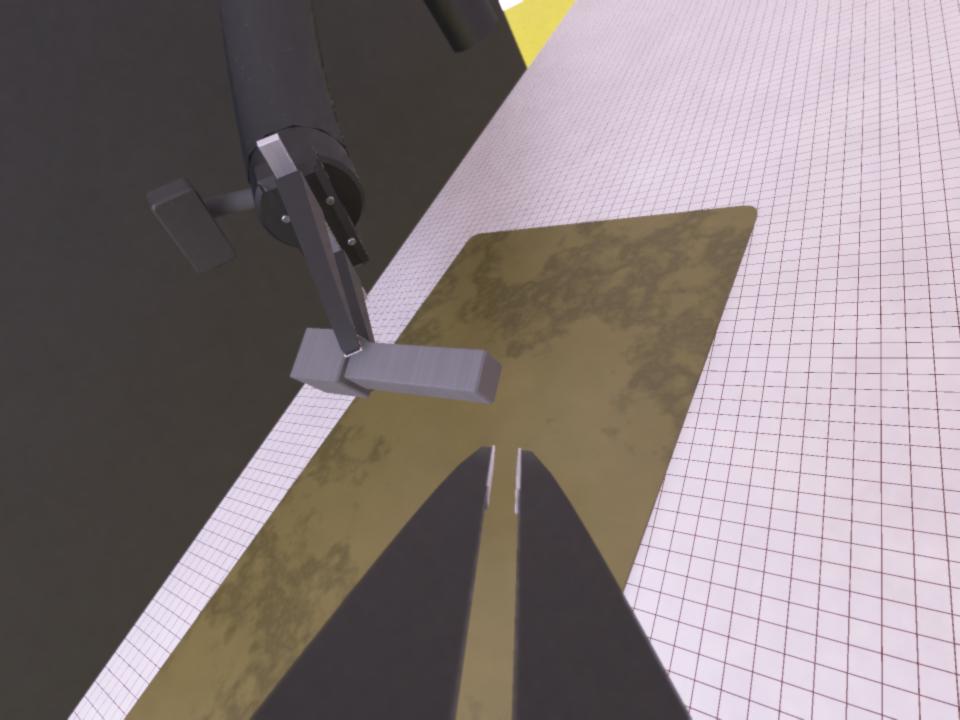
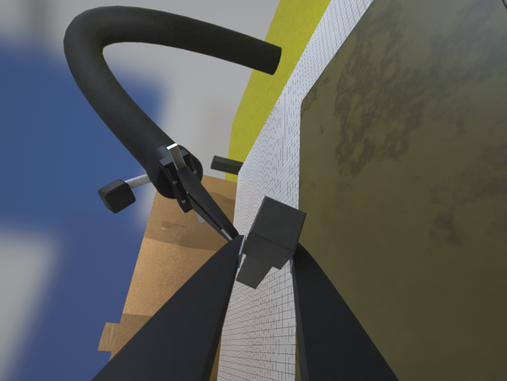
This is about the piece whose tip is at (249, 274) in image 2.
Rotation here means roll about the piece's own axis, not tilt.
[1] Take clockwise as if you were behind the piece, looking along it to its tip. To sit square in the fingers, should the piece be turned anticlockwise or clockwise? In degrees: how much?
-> anticlockwise, 14.8 degrees

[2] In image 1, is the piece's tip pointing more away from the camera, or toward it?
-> toward

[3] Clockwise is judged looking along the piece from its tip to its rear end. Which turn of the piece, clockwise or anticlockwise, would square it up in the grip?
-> clockwise

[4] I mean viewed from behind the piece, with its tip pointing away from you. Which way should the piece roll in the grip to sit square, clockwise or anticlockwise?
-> anticlockwise

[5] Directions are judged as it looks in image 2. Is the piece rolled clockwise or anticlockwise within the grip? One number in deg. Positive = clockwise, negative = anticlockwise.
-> 14.8

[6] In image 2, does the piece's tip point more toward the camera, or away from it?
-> away
